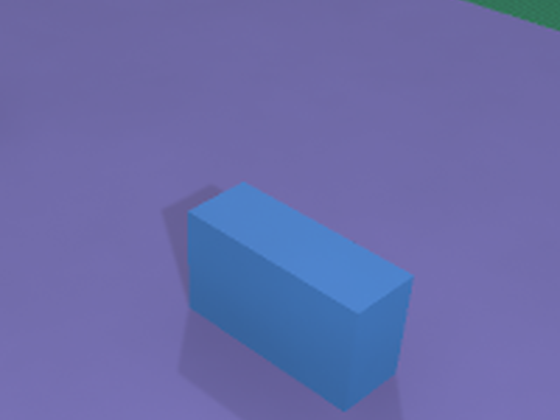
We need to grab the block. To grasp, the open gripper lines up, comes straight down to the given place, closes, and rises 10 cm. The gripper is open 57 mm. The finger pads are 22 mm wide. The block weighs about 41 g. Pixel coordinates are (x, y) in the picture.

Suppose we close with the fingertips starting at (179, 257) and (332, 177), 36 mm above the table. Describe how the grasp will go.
The fingers miss it, and close on air.
